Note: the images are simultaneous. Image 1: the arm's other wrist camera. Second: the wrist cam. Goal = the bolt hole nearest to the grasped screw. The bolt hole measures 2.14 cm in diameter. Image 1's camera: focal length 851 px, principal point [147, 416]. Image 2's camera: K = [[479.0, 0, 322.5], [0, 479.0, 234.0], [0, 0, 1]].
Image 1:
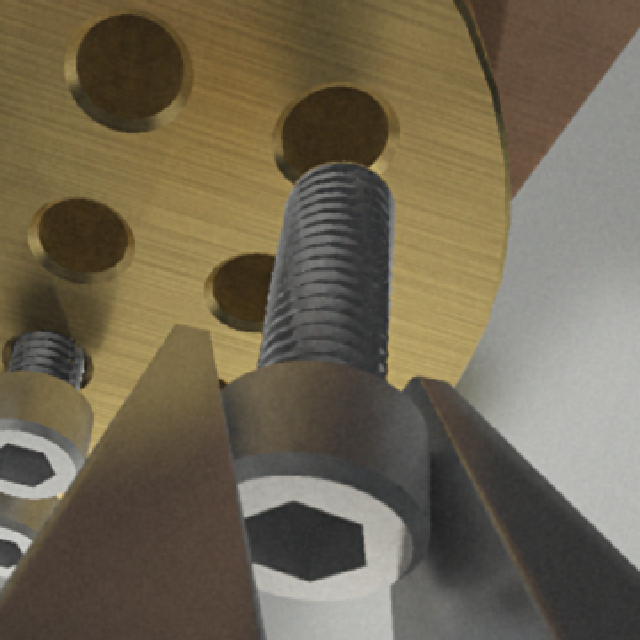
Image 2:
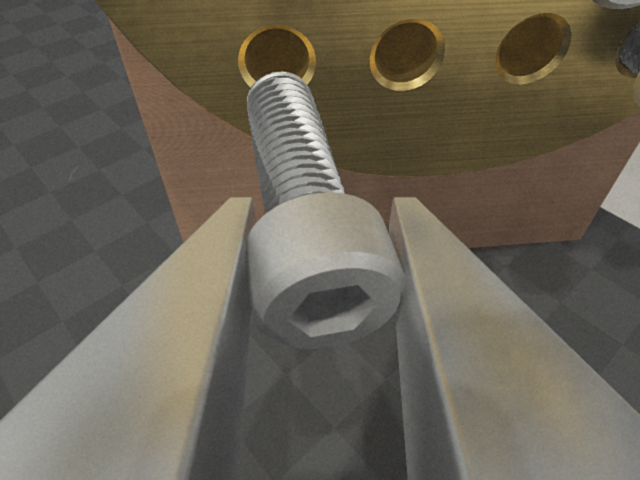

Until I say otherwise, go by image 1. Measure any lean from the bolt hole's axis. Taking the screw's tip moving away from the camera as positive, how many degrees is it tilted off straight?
2°
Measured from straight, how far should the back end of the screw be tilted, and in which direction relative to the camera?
2°, away from the camera
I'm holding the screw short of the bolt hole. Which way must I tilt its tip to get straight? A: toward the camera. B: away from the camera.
A
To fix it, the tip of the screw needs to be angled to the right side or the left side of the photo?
It needs to be angled to the left side.
